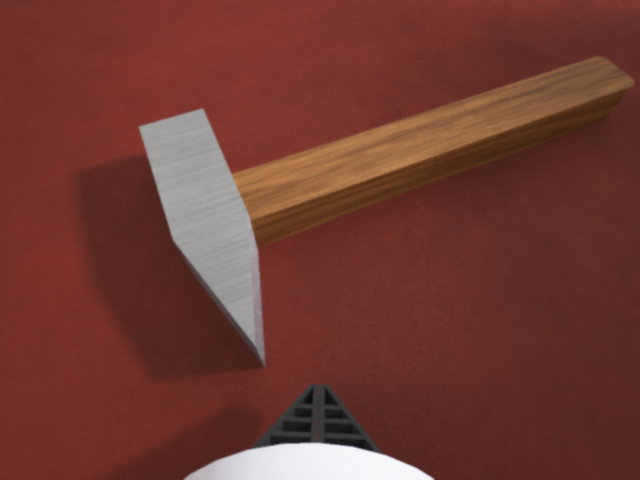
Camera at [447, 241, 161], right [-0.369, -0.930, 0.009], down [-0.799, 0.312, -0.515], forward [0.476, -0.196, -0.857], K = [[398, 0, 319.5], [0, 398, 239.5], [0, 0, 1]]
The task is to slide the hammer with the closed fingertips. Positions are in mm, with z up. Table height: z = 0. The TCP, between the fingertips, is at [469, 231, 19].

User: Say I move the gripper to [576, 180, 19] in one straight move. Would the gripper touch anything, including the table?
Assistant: Yes
